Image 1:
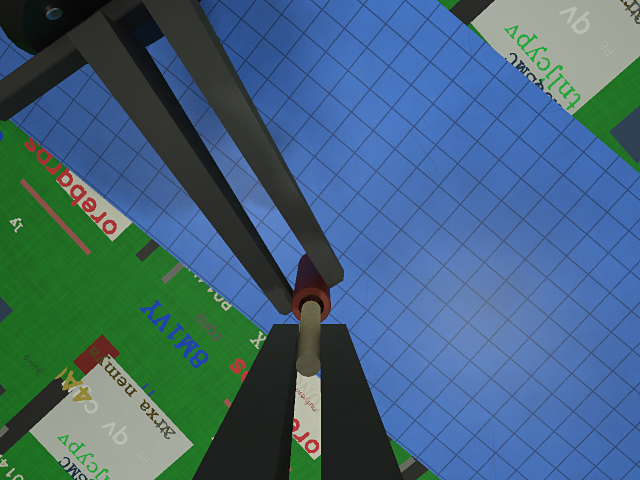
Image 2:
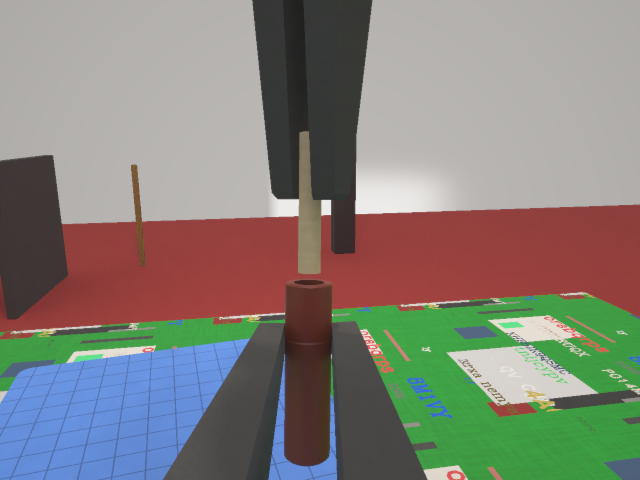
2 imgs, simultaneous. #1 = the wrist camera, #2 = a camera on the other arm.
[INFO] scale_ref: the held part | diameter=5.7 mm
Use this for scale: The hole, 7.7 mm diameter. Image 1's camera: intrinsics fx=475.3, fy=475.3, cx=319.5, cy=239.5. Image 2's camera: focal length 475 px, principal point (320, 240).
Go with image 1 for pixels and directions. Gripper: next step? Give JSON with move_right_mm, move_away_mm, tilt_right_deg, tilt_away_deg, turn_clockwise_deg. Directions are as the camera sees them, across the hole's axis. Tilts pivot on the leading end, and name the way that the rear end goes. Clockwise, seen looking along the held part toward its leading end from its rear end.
{"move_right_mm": 0.0, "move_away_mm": 0.0, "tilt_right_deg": 0, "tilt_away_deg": 0, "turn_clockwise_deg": 0}
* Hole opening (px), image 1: (311, 306)
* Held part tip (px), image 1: (311, 309)
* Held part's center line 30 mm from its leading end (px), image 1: (308, 355)
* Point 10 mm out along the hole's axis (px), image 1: (310, 319)
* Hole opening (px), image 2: (309, 282)
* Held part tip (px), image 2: (309, 272)
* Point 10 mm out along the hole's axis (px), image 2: (309, 243)
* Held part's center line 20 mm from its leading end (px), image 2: (310, 193)
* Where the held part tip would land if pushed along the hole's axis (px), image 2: (309, 282)
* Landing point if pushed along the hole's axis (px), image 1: (311, 306)
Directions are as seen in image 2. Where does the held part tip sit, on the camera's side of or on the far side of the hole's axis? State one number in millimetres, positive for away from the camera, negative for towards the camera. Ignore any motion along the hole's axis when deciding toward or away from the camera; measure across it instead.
0
